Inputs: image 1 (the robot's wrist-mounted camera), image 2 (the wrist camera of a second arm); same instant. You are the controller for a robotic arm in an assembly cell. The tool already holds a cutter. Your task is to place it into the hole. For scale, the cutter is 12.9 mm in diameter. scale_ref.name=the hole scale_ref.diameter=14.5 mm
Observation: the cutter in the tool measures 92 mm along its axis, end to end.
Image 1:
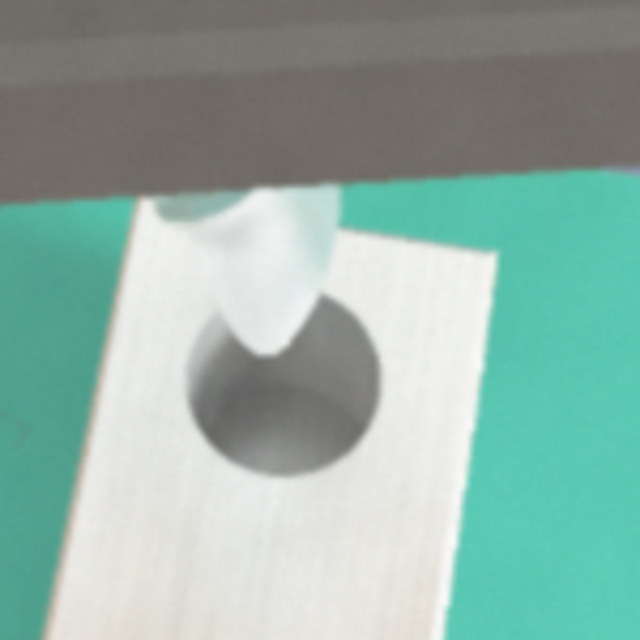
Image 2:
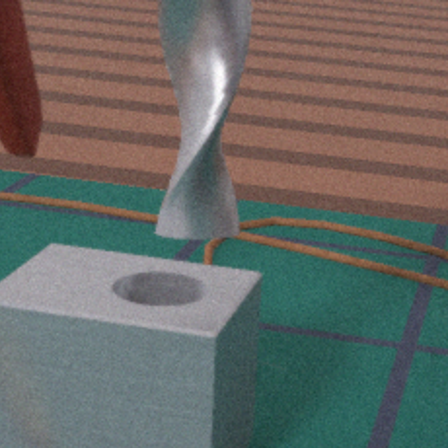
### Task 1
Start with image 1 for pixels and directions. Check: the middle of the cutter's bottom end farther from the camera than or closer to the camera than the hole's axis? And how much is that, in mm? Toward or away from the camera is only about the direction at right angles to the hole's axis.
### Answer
Farther, 5 mm

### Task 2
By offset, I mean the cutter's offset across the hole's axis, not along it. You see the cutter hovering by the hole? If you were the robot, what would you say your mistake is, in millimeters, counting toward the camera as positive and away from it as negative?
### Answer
-5 mm

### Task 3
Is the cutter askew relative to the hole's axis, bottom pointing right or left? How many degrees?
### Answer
0 degrees

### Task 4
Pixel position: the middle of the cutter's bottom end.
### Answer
[248, 271]

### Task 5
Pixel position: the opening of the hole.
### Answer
[283, 379]

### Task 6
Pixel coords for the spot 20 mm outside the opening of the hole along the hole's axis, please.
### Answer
[281, 282]

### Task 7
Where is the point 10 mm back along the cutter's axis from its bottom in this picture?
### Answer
[246, 220]

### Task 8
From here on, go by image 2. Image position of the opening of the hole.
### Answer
[160, 288]

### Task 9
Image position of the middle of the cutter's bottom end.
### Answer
[198, 233]

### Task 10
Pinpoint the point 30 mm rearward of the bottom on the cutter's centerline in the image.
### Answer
[204, 19]

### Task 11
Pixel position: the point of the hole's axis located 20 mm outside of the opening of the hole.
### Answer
[162, 155]

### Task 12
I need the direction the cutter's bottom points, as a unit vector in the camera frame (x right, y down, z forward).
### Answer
[-0.07, 0.87, 0.48]

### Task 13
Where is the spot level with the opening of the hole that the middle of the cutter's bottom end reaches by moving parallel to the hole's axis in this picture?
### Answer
[196, 285]

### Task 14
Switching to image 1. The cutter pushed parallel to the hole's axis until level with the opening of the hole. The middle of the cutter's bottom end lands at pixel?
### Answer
[250, 311]

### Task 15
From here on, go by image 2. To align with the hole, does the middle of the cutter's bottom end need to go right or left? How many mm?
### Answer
Left, 5 mm
